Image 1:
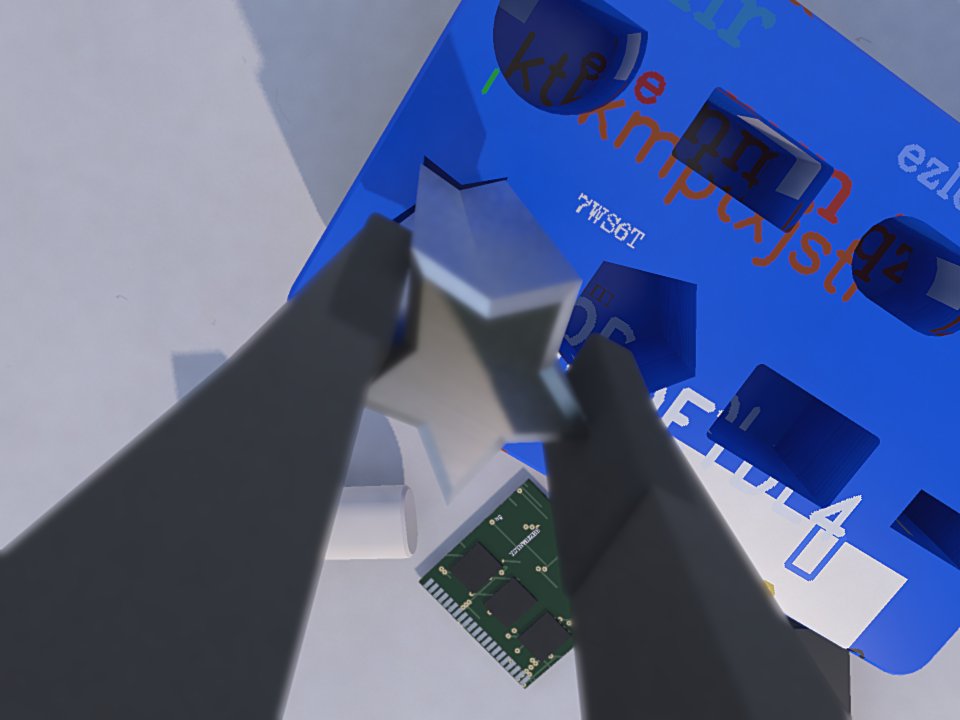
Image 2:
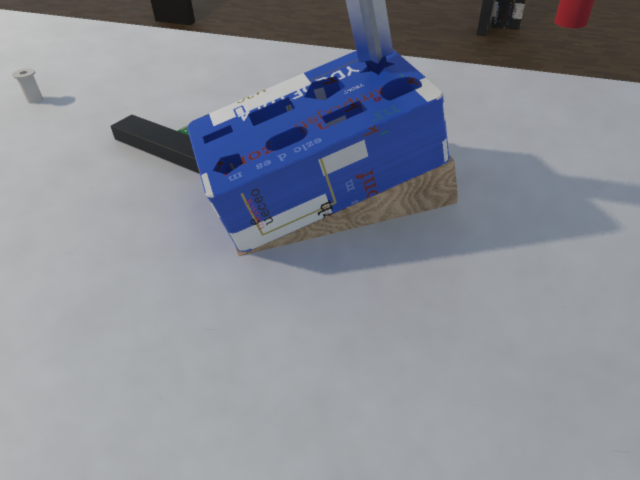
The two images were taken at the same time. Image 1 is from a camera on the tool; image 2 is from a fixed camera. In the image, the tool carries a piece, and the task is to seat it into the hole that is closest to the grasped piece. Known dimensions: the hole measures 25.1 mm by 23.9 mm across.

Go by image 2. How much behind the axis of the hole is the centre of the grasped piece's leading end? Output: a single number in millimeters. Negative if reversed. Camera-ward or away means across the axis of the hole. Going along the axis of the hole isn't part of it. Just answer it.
0
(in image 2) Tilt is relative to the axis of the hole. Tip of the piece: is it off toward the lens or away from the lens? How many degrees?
Away from the lens, 2°
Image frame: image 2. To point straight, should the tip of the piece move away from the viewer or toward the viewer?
toward
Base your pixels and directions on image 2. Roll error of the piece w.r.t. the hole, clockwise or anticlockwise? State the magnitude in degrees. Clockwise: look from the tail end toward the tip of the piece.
anticlockwise, 3°
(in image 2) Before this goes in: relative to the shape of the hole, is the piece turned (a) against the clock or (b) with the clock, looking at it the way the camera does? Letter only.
a
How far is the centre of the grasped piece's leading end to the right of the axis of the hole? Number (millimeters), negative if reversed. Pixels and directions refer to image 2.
0
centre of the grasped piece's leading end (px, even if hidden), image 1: (451, 228)
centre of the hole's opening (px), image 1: (451, 223)
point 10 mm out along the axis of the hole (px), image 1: (452, 233)
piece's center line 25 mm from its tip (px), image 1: (455, 254)
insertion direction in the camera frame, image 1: [-0.04, -0.31, 0.95]
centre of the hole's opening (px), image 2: (376, 65)
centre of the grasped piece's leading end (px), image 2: (375, 56)
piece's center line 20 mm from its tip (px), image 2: (370, 28)
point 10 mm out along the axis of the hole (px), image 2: (374, 52)
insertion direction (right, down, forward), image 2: [0.26, 0.66, 0.71]
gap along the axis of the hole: 7 mm
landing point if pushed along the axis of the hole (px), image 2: (377, 65)
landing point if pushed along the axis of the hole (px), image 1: (451, 222)
